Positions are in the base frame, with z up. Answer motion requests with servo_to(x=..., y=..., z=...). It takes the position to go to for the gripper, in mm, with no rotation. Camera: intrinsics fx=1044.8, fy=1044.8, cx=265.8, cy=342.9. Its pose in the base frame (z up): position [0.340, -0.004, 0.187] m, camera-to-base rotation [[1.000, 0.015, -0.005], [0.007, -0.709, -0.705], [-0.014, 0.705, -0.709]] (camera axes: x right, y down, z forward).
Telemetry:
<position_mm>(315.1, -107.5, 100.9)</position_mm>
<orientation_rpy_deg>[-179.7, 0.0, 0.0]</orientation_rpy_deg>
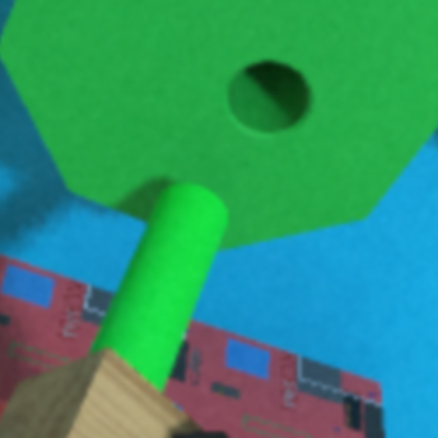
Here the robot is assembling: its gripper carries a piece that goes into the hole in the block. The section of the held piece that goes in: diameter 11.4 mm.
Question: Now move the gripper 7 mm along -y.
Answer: servo_to(x=315.1, y=-114.5, z=100.9)
